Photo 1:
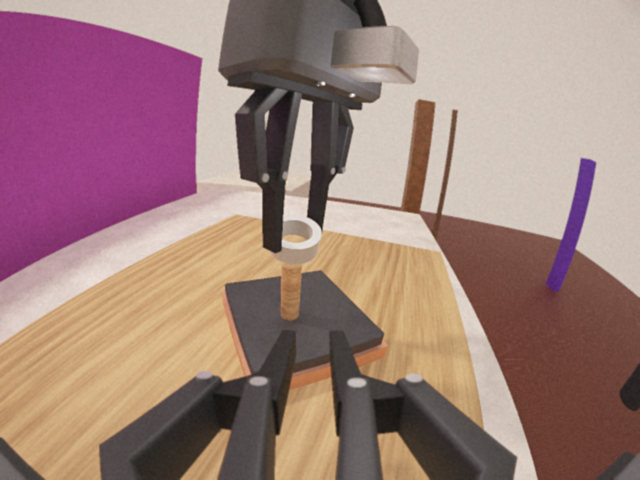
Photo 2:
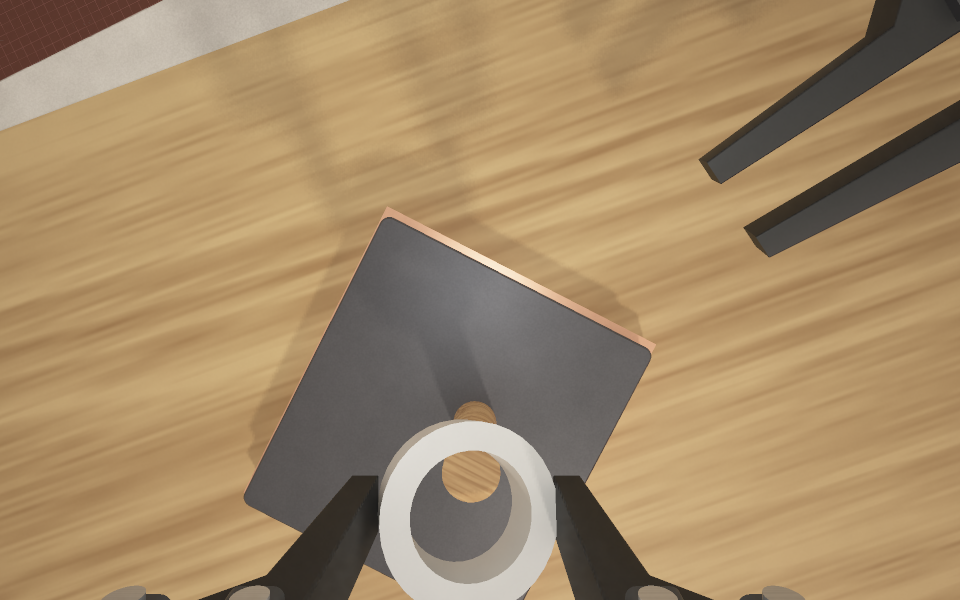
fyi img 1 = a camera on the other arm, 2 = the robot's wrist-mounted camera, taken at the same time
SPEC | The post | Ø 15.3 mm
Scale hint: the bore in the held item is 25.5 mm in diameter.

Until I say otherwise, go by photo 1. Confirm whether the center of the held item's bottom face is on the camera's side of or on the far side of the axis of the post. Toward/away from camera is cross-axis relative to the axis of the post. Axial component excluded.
far side
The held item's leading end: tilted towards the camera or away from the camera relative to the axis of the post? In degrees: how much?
away, 19°
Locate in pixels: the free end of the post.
(291, 264)
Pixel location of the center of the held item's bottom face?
(293, 246)
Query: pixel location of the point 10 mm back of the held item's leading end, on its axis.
(294, 235)
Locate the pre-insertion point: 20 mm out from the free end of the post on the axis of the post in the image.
(293, 239)
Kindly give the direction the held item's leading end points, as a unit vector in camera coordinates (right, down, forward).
[-0.13, 0.75, 0.65]
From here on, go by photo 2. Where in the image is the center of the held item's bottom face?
(459, 502)
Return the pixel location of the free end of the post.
(471, 473)
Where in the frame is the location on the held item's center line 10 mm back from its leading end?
(468, 510)
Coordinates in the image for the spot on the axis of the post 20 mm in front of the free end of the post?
(468, 508)
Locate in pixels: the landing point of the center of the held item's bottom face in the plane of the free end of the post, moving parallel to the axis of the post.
(462, 478)
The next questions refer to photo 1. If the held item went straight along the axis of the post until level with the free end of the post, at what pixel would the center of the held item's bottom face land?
(292, 262)
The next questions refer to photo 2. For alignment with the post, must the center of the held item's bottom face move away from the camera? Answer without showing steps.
no
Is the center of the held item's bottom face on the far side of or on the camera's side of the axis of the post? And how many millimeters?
far side, 1.6 mm
